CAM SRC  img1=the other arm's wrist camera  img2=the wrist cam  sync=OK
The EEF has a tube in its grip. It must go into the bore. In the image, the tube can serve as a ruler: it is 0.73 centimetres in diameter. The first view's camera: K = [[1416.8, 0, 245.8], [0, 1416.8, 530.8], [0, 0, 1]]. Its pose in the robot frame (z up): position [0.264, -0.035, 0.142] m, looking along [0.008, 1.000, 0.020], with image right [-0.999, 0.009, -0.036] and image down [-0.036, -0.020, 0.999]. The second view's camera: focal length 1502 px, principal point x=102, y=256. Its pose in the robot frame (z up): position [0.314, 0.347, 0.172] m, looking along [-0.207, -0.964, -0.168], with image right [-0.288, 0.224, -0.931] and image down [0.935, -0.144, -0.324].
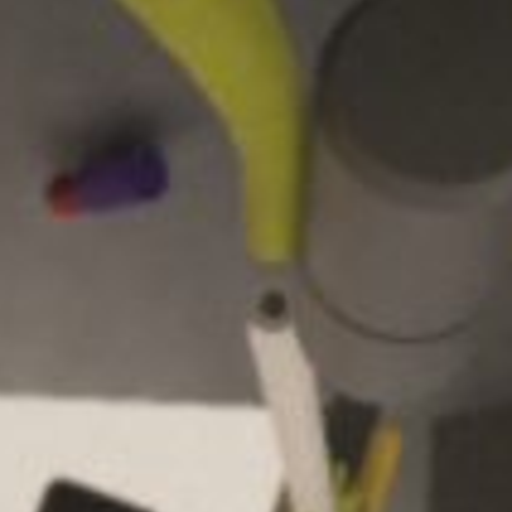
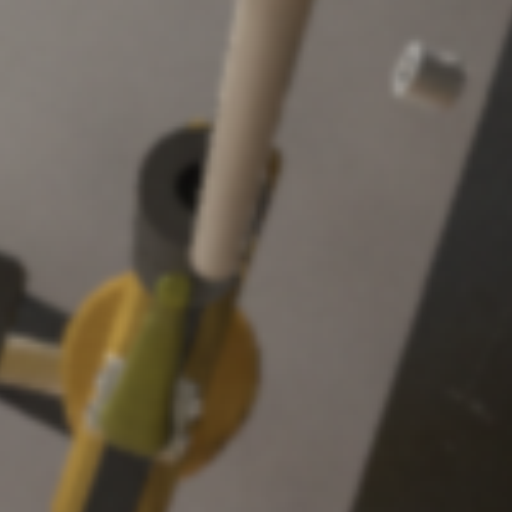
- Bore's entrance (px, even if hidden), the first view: x=384, y=316
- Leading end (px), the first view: x=273, y=304
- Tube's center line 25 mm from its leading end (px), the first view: x=287, y=377
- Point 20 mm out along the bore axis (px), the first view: x=369, y=374
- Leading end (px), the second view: x=216, y=256
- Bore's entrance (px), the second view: x=202, y=187
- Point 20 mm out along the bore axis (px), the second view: x=211, y=150
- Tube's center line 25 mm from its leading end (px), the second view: x=230, y=197
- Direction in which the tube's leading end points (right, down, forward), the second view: [0.00, 0.31, 0.95]
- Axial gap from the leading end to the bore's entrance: 10 mm
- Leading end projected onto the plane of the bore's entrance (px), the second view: x=211, y=270
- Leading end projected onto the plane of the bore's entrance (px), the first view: x=275, y=271
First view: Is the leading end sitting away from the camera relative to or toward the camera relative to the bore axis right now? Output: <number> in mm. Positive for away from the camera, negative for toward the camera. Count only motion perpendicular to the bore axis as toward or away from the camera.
3
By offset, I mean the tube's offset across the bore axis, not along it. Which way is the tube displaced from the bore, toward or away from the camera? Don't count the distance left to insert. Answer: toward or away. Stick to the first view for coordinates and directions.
away
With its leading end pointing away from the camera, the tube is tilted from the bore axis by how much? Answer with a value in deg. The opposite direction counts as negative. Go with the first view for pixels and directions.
1
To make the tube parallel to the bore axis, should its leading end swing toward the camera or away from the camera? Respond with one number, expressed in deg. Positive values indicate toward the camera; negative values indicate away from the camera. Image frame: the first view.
1
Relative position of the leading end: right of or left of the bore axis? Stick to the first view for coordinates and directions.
Left
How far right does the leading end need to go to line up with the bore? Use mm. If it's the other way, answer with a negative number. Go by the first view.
13
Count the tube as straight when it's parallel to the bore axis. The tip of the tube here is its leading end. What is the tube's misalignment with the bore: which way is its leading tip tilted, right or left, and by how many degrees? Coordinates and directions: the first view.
Left, 6 degrees
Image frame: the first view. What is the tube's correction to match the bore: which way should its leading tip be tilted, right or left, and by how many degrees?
Right, 6 degrees
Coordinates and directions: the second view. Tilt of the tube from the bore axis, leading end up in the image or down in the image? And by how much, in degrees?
Down, 6 degrees
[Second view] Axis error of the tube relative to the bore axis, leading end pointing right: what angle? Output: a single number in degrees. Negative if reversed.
0
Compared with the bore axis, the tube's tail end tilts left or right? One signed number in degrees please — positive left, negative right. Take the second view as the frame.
0
